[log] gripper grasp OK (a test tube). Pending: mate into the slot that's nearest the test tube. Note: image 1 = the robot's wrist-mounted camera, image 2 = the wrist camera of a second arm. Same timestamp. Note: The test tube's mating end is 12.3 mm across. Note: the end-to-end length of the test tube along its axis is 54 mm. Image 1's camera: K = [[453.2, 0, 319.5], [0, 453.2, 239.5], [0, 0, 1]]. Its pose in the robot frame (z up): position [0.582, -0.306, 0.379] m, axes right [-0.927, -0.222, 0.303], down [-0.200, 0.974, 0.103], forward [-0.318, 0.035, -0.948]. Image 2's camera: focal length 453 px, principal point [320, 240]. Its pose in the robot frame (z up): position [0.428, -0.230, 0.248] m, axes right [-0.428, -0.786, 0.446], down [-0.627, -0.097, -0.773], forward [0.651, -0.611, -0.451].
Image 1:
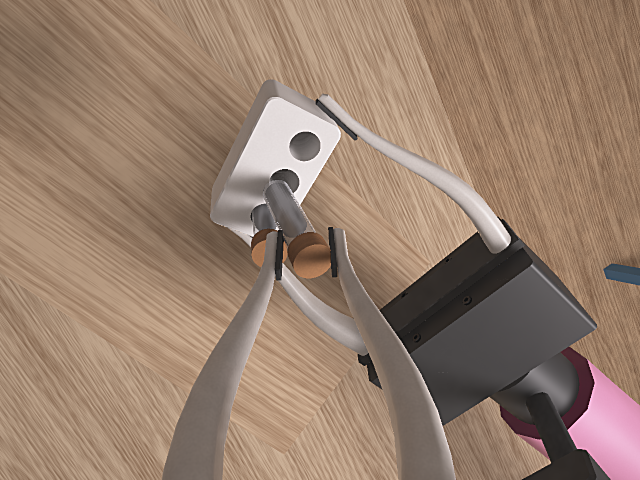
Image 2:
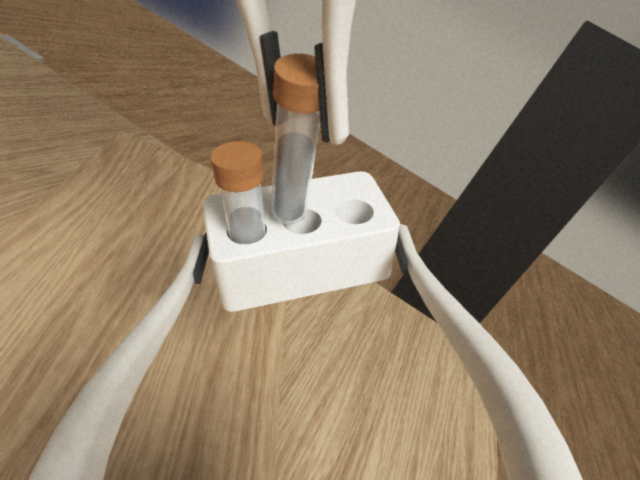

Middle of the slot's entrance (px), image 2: [302, 220]
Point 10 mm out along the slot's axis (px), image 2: [301, 198]
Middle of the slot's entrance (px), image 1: [284, 182]
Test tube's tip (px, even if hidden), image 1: [275, 191]
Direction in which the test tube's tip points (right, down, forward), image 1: [-0.32, -0.55, 0.77]
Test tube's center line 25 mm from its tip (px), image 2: [294, 156]
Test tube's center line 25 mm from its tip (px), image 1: [291, 220]
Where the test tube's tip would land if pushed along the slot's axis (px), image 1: [275, 188]

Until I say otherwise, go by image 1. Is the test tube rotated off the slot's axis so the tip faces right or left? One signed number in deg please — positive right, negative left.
-9.8

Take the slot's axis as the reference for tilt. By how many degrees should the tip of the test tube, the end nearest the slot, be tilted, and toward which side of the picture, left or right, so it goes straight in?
9.8° to the right
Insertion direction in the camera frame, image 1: [-0.16, -0.56, 0.81]
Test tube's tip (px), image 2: [288, 212]
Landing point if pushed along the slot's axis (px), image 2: [288, 218]

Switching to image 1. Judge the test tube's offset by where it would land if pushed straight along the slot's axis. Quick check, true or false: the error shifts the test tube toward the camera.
False

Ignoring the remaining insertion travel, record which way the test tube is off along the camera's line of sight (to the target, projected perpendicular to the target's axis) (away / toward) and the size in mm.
Away, 2 mm
